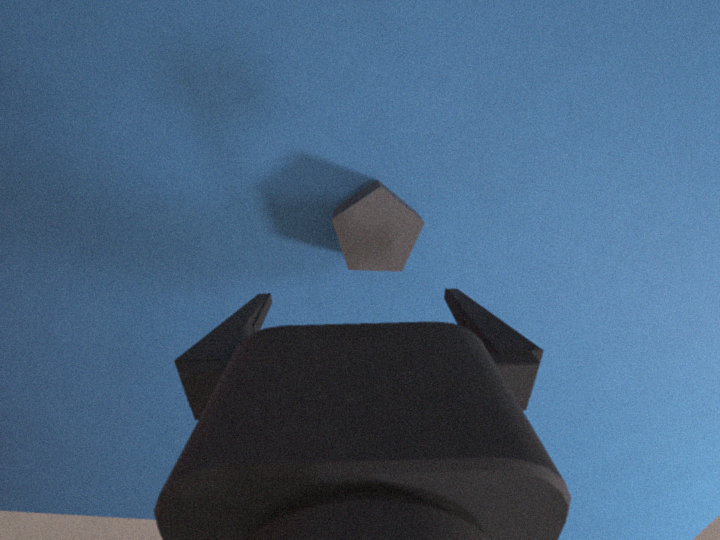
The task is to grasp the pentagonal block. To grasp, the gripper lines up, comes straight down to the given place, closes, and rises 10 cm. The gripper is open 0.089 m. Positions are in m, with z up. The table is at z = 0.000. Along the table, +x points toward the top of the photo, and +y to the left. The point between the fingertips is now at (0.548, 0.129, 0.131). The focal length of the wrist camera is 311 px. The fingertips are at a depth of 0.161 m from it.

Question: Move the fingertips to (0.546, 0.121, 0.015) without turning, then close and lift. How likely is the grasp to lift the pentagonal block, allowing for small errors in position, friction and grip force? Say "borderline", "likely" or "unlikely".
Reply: borderline

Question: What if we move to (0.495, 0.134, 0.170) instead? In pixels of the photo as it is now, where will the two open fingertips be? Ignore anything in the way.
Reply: (254, 434) and (442, 429)
